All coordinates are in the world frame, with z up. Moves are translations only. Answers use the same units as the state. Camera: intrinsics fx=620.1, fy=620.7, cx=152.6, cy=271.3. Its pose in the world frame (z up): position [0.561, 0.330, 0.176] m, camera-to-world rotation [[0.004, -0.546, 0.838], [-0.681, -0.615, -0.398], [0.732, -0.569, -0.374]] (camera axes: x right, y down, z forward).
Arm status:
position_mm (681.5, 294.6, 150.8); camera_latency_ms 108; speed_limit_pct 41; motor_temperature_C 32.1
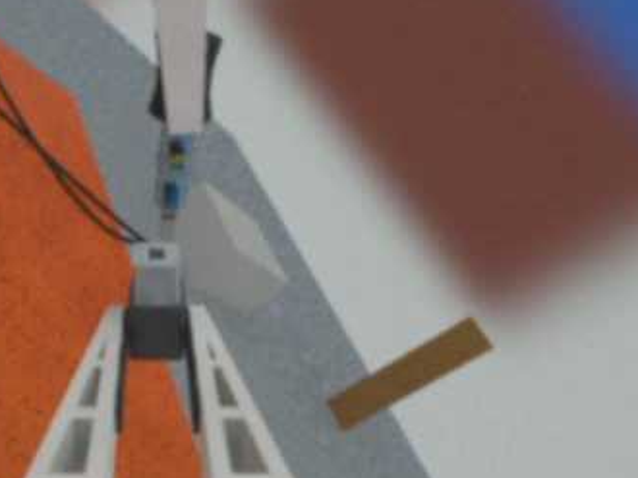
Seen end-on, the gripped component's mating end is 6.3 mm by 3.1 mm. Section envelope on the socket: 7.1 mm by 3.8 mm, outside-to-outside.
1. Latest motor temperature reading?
32.1 C

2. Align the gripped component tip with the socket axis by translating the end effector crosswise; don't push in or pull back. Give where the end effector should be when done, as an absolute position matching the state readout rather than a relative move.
(681.7, 296.1, 149.2)

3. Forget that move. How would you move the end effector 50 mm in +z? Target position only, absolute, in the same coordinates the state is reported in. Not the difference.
(681.5, 294.6, 200.8)
